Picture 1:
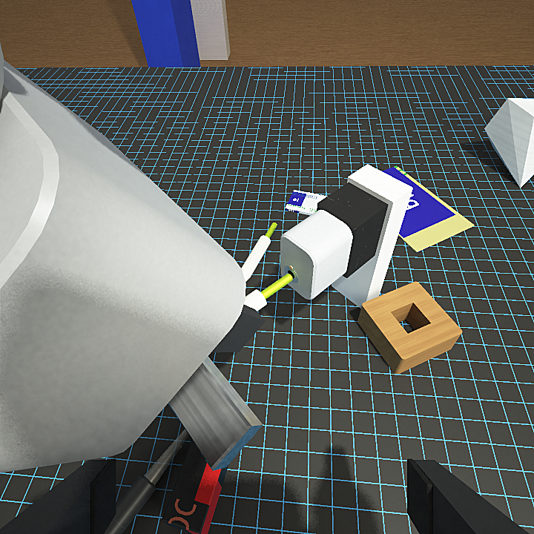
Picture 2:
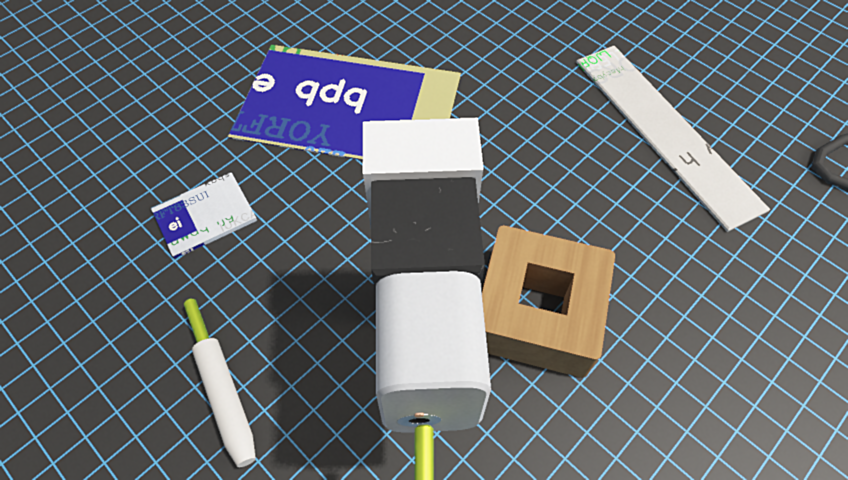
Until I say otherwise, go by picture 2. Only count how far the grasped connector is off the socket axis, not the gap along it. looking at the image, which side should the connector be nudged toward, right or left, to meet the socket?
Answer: left

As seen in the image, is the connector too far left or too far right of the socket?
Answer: Too far right

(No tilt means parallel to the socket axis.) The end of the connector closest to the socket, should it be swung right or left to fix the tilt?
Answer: It should be swung left.

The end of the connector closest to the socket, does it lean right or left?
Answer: It leans right.
